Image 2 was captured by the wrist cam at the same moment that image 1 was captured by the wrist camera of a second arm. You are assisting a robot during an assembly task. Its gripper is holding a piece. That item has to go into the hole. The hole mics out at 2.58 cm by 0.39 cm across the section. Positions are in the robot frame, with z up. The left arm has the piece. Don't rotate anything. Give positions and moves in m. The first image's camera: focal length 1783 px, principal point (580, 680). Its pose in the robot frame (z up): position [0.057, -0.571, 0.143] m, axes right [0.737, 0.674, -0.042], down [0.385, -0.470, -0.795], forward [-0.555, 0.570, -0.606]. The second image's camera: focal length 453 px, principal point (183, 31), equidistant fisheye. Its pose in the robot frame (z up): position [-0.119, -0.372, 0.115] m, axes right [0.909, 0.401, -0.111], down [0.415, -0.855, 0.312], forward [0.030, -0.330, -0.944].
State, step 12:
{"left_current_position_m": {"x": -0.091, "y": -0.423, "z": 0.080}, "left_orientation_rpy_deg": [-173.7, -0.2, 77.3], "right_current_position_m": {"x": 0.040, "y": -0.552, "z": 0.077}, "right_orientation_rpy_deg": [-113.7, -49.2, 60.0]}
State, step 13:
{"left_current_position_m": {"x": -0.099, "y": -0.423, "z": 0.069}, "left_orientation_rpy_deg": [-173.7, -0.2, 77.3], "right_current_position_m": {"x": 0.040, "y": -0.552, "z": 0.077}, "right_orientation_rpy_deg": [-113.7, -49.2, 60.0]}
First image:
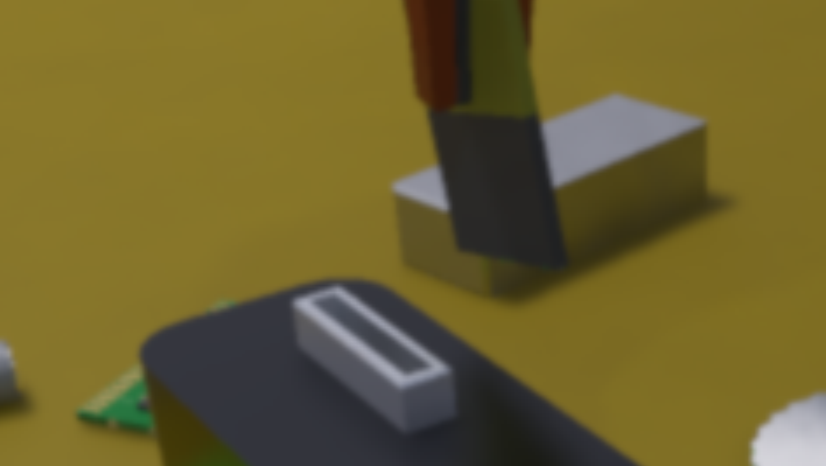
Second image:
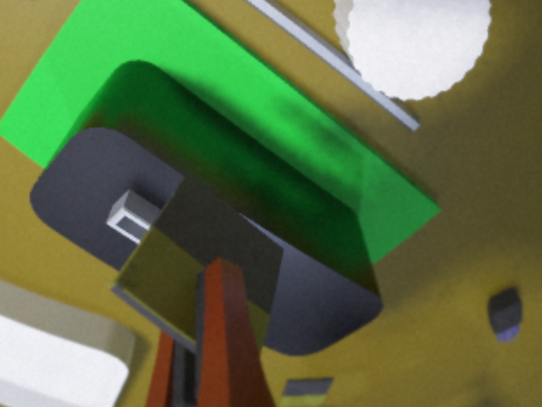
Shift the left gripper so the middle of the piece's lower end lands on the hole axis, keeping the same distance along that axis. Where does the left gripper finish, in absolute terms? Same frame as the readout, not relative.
{"x": -0.105, "y": -0.443, "z": 0.069}

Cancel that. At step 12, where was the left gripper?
{"x": -0.091, "y": -0.423, "z": 0.080}

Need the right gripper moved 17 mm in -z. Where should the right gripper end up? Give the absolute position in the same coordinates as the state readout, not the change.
{"x": 0.040, "y": -0.552, "z": 0.060}
